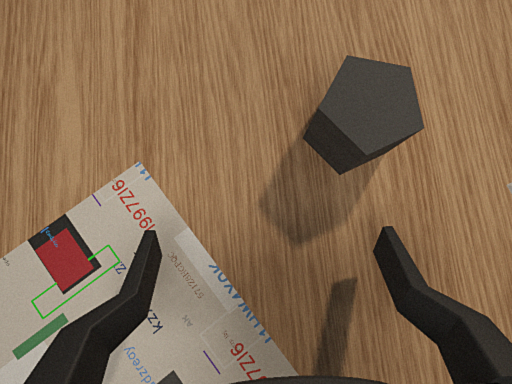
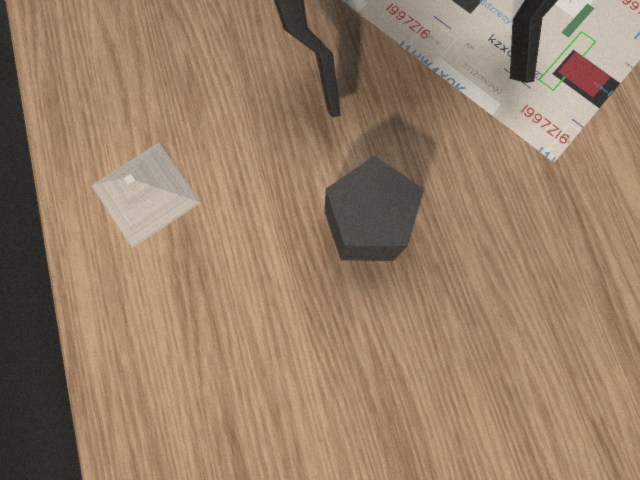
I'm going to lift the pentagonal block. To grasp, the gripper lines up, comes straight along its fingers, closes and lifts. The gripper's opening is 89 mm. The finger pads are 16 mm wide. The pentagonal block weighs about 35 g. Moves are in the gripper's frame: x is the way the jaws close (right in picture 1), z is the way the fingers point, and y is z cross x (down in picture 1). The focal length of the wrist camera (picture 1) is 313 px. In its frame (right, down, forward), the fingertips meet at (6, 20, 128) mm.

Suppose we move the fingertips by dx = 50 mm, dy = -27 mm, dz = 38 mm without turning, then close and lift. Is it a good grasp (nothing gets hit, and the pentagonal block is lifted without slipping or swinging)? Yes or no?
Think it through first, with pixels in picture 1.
Open fingertips: (278, 134) and (473, 134)
Their height above the table: 14 mm
Way in: clear.
The fingers overlap it by 25 mm from their tips.
Width at the pads: 40 mm
Once gripped, the pads press on it head-on.
Weight: about 35 g
Center of mass: (357, 119)
The pads can hold that.
Answer: Yes

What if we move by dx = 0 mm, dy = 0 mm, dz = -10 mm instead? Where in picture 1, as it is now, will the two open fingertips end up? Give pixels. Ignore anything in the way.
(154, 263) and (385, 259)

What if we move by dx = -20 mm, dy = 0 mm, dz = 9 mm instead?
(116, 227) and (325, 224)

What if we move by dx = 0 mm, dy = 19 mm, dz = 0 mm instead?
(167, 272) and (366, 268)

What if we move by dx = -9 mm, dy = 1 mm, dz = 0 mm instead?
(136, 246) and (354, 242)
